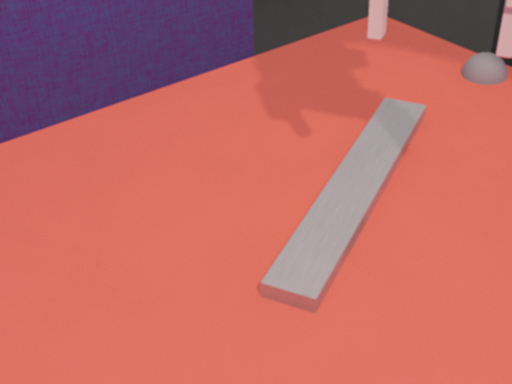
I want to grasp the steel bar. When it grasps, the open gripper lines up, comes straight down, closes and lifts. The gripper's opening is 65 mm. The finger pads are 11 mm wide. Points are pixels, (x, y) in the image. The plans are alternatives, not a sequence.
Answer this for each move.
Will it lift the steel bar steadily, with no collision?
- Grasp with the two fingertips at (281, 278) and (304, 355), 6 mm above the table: No.
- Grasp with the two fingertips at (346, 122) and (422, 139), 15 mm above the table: No.
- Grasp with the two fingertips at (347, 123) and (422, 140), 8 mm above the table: No.
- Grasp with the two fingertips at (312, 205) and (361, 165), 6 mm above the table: No.
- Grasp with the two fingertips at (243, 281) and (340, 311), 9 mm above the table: No.
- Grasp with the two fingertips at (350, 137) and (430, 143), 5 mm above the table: No.
